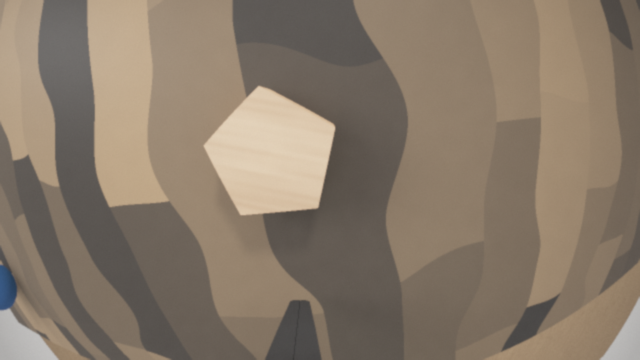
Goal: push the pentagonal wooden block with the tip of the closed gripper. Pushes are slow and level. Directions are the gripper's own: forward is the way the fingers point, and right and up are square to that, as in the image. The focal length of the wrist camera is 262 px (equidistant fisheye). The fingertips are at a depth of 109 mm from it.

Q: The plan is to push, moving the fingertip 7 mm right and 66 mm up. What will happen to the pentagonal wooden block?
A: It slides, and turns counterclockwise by about 30° (seen from above).
